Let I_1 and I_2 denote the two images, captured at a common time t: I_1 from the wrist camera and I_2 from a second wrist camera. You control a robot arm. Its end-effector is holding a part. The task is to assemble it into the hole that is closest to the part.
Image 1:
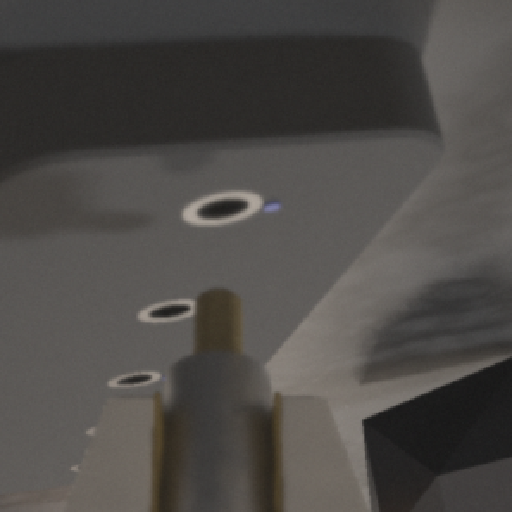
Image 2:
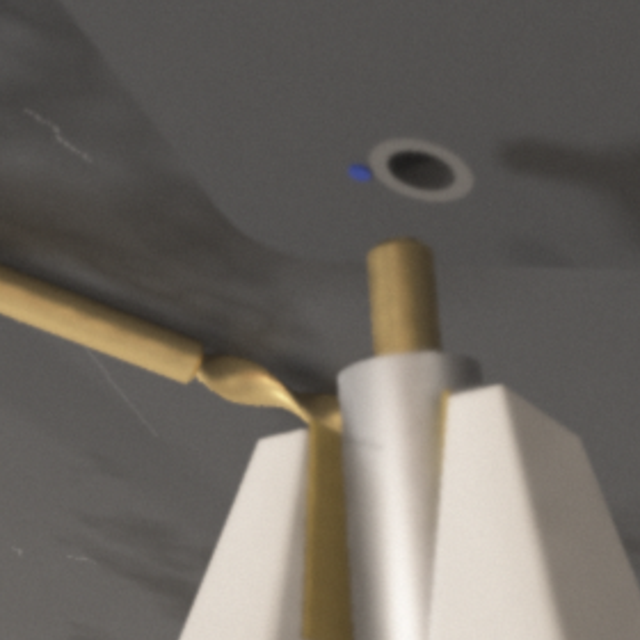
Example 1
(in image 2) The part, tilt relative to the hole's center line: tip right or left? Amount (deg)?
Left, 19 degrees
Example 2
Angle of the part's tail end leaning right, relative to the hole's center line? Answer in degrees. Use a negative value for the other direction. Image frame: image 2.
19
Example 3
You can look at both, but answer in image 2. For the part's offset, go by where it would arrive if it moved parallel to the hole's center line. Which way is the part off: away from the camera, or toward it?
toward
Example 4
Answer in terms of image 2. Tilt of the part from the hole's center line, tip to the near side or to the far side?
Near side
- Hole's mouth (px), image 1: [222, 208]
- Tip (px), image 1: [218, 297]
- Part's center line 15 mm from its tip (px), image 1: [217, 412]
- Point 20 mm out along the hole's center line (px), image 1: [254, 375]
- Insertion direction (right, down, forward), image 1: [-0.17, -0.92, 0.35]
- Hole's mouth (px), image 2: [421, 170]
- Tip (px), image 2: [399, 245]
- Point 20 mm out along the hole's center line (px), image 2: [364, 370]
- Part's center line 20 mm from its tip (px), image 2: [419, 484]
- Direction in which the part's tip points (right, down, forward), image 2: [-0.08, -0.92, 0.37]
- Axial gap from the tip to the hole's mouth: 9.7 mm
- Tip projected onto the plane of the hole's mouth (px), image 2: [426, 150]
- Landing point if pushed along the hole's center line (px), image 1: [204, 219]
